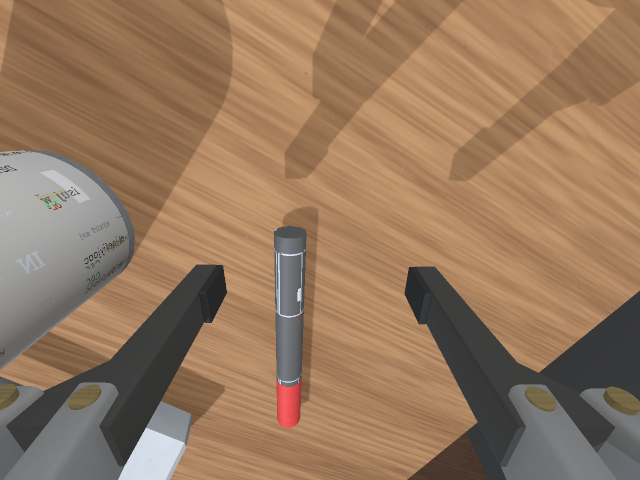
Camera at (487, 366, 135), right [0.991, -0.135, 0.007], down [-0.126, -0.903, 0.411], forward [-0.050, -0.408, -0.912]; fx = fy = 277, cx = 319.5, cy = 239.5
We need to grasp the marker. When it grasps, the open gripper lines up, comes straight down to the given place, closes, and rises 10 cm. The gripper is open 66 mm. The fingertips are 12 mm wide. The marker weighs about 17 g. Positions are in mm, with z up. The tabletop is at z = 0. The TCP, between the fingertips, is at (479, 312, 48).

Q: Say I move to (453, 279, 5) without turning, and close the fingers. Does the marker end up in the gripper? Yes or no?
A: Yes
